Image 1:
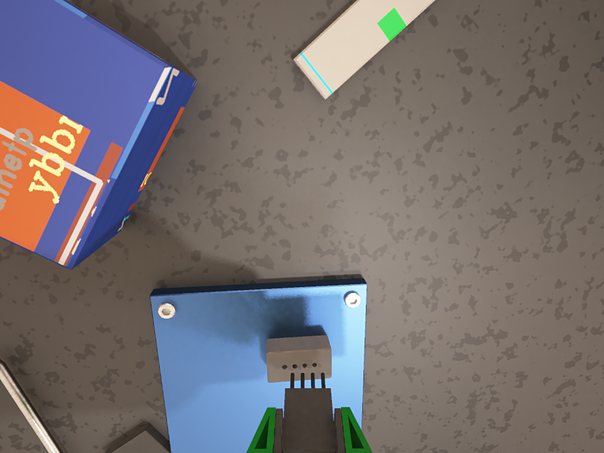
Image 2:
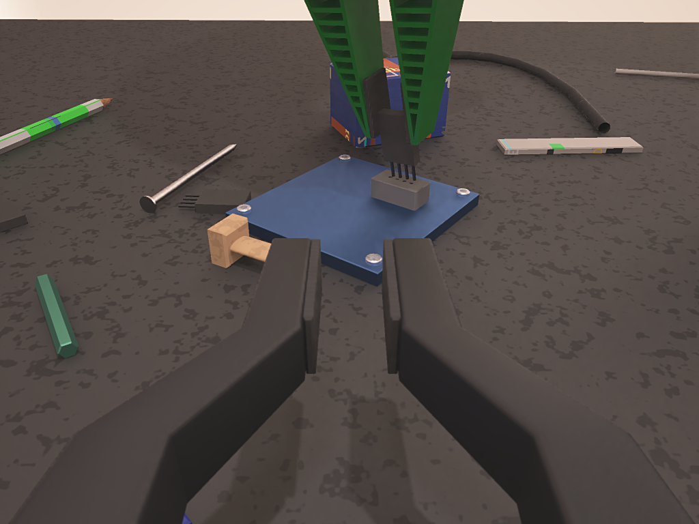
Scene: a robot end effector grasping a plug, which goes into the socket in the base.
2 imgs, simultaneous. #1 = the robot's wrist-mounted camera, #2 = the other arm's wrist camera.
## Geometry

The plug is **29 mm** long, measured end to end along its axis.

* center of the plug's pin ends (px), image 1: (307, 374)
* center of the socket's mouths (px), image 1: (299, 366)
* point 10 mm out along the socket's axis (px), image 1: (302, 385)
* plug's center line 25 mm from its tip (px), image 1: (308, 440)
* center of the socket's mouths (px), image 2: (400, 179)
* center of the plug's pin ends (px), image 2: (403, 177)
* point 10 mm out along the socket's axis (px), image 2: (402, 158)
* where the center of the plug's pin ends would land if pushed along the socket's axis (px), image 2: (403, 182)
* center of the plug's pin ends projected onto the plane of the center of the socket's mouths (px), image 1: (306, 370)

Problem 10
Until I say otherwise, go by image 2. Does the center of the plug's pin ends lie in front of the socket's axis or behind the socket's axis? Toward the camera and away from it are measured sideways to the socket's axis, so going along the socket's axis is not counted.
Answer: in front

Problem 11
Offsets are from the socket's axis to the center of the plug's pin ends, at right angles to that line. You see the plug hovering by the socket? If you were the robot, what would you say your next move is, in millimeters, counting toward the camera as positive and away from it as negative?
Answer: -3 mm

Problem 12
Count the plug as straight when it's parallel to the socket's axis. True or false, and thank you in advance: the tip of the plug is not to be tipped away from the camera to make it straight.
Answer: True

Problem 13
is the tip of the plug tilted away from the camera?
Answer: yes

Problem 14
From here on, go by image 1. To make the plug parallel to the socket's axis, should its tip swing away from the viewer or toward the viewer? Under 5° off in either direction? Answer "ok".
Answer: away
